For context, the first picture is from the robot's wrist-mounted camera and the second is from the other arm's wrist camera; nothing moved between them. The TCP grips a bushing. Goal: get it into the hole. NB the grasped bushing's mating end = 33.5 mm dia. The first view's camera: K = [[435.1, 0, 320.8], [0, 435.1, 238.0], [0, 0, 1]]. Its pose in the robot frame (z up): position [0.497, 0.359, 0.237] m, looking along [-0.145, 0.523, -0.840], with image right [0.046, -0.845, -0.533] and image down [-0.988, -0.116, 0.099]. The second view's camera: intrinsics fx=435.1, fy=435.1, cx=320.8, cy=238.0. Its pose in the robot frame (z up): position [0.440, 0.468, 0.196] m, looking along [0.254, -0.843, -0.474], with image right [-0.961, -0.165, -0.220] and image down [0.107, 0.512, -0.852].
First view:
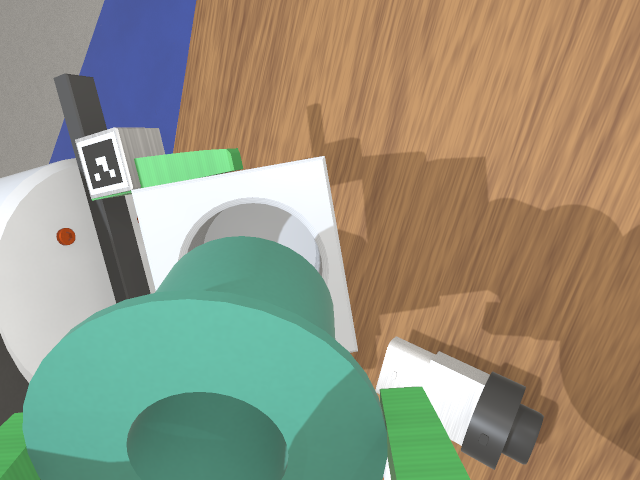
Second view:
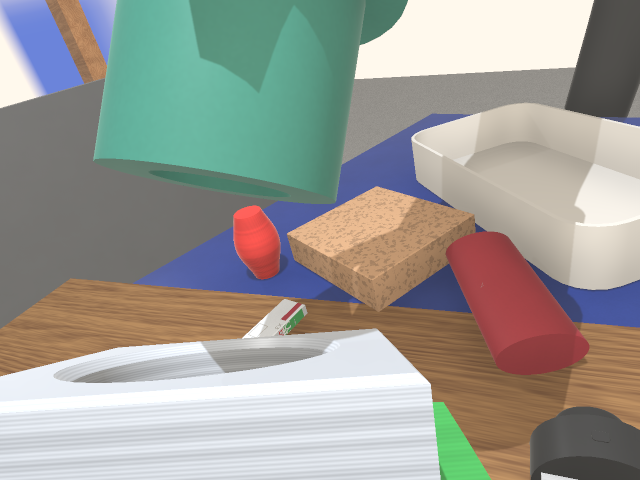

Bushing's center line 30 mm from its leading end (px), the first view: [210, 444]
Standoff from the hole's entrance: 24 mm
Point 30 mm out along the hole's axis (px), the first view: [242, 310]
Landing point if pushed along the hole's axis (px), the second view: [230, 352]
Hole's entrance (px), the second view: [208, 354]
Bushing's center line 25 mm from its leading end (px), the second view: [247, 14]
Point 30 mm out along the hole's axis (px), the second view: [199, 147]
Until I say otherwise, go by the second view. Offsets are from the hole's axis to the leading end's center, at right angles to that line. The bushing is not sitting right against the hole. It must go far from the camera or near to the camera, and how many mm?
Far from the camera, by 1 mm.
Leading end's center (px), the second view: [222, 185]
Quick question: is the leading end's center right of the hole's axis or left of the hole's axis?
Right
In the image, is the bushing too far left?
No
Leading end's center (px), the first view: [247, 316]
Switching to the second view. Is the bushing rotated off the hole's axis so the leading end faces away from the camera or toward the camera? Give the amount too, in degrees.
Away, 10°
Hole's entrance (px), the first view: [254, 272]
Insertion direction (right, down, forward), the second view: [0.08, 0.99, -0.13]
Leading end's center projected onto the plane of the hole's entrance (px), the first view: [255, 284]
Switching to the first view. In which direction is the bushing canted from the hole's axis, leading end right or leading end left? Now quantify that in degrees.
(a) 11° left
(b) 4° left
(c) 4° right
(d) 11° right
c
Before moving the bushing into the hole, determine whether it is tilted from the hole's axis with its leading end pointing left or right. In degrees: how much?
Right, 4°
